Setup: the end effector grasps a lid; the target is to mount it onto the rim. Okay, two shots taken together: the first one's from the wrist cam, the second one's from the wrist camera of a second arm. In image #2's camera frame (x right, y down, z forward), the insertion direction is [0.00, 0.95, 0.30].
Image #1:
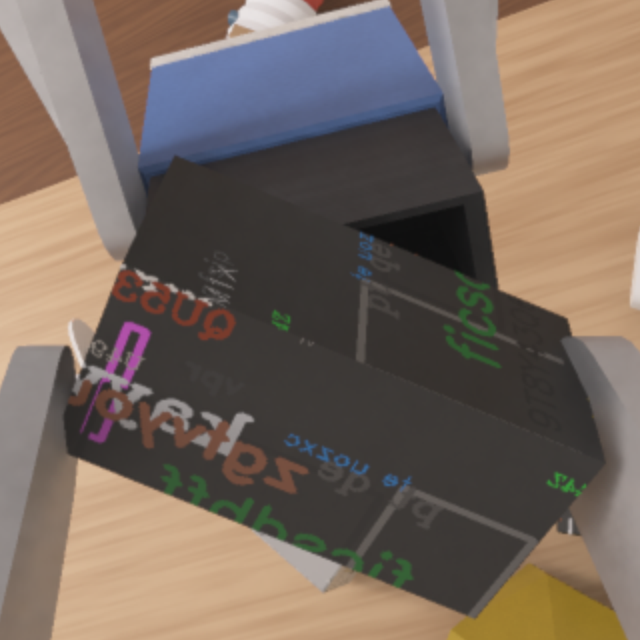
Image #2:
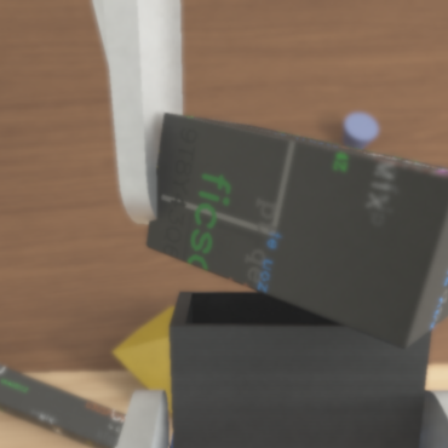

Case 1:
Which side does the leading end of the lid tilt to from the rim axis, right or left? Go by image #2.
Left

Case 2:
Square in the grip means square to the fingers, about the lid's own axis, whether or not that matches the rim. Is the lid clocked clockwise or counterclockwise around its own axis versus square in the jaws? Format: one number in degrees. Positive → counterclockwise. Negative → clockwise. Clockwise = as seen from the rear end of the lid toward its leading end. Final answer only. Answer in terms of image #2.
-21.0

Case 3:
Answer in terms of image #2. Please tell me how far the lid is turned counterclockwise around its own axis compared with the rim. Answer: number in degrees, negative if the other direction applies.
-35.4

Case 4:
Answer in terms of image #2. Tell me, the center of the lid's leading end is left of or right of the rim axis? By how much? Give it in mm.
Right, 0.1 mm

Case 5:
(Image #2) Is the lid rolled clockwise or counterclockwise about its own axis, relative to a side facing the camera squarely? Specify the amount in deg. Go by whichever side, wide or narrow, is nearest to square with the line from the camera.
Clockwise, 25.7 degrees

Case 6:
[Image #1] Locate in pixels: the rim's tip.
(325, 297)

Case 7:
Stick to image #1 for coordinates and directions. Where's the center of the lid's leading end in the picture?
(327, 316)

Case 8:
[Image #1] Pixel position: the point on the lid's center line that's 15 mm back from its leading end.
(313, 440)

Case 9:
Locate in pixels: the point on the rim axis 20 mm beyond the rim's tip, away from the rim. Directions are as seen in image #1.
(358, 459)

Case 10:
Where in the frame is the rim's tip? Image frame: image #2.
(294, 307)

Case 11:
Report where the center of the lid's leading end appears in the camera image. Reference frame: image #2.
(296, 280)

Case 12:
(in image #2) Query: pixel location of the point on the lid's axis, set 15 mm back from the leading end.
(324, 157)

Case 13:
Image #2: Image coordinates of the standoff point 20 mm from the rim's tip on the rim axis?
(299, 142)

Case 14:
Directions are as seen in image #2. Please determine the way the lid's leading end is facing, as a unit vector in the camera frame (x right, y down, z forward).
[-0.18, 0.93, 0.32]

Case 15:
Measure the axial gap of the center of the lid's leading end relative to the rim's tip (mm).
3.6 mm

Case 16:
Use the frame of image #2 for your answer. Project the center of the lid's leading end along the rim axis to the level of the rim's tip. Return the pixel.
(295, 308)

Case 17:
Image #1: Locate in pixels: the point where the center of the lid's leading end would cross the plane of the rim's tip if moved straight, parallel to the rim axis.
(323, 292)
